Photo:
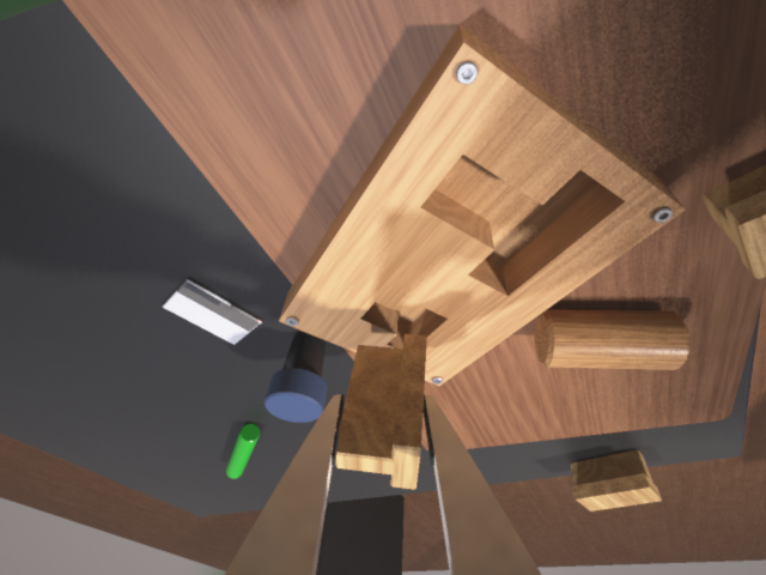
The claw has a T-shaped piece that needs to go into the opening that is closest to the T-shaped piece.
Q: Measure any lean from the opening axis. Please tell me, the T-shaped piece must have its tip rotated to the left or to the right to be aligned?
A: To the left.
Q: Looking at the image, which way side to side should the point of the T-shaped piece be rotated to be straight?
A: Left
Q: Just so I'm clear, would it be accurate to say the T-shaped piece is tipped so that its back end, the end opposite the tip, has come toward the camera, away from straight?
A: Yes
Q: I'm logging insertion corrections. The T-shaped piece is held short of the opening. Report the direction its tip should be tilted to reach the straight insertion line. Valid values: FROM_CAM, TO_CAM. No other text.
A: TO_CAM
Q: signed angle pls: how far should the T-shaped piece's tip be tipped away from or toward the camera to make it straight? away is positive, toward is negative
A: -5°
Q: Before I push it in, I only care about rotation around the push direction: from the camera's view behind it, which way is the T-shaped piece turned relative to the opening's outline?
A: Counterclockwise
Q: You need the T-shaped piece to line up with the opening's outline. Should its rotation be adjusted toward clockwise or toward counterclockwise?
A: It should be adjusted toward clockwise.
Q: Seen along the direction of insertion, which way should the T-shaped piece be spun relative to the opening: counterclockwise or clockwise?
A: It should be spun clockwise.
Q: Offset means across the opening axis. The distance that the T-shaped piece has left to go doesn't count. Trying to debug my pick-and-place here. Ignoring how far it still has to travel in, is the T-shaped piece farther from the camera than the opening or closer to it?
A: Farther
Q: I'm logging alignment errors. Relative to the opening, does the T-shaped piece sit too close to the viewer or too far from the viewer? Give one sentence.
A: It sits too far from the viewer.
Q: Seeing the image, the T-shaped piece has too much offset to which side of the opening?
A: The left
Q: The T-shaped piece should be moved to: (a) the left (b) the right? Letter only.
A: b
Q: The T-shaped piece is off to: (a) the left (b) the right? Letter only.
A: a
